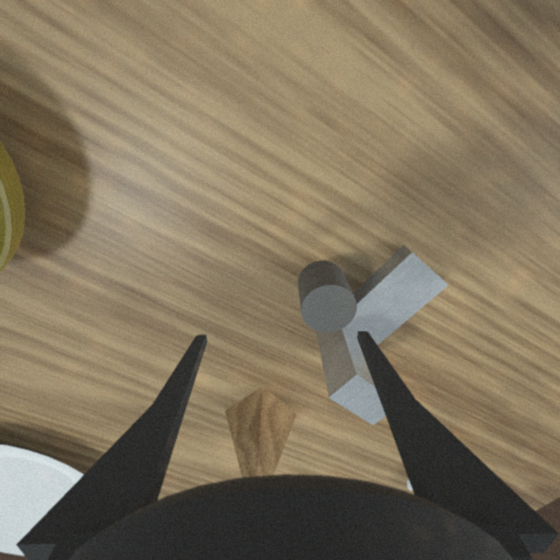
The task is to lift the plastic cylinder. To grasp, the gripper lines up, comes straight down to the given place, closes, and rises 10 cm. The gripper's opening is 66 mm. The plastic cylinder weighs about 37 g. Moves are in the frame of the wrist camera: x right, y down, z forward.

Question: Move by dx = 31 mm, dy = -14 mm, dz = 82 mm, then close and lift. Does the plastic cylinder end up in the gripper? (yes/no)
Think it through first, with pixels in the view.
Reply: Open fingertips: (278, 295) and (371, 293)
Their height above the table: 21 mm
Way in: clear.
The fingers overlap it by 19 mm from their tips.
Width at the pads: 36 mm
Once gripped, the pads press on it head-on.
Weight: about 37 g
Center of mass: (324, 294), 1 mm horizontally from the middle of where it's gripped
The pads can hold that.
Answer: yes
